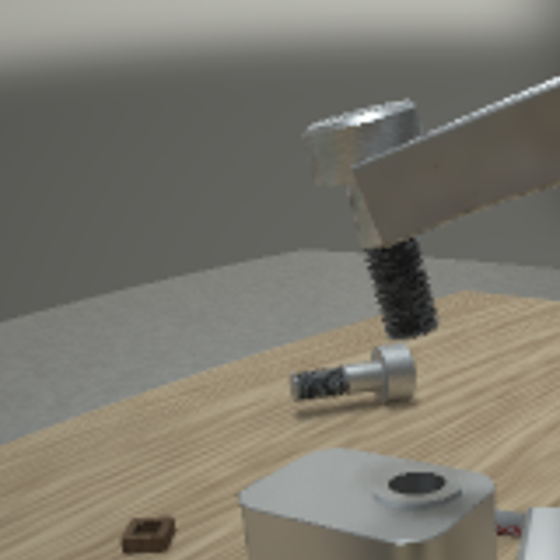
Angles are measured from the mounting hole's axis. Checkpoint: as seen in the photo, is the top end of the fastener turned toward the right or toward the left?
left
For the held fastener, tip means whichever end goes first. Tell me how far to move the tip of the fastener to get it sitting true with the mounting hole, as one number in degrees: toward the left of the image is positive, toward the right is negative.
13°
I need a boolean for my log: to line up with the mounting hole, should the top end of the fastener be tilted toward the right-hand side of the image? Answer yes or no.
yes
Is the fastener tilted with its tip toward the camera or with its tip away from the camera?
It's tilted 6° with its tip away from the camera.
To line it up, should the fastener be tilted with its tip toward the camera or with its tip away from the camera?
Tilt it 6° with its tip toward the camera.
